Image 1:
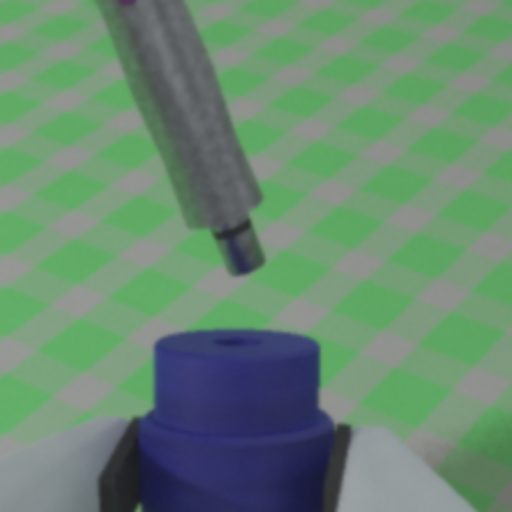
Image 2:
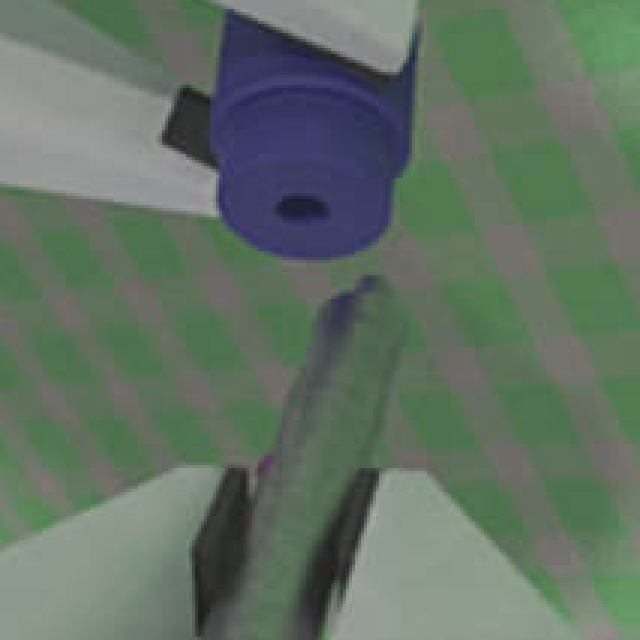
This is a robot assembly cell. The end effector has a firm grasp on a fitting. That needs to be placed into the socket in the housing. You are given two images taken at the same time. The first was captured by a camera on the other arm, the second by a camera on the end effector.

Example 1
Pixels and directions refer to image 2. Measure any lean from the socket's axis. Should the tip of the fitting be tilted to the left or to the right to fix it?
The tip should be tilted to the left.
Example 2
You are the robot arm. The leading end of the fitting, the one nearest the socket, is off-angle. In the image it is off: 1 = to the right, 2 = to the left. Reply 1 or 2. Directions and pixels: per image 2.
1
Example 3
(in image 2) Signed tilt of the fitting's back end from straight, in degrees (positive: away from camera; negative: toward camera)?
-24°
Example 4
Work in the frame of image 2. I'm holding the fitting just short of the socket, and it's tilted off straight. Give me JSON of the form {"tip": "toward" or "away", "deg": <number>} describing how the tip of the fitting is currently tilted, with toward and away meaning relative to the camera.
{"tip": "away", "deg": 24}
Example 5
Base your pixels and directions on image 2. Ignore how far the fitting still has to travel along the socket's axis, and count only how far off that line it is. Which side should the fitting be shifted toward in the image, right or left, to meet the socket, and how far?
Left, 7.2 mm
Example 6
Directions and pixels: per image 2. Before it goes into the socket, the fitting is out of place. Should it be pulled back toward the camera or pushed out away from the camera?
Pulled back
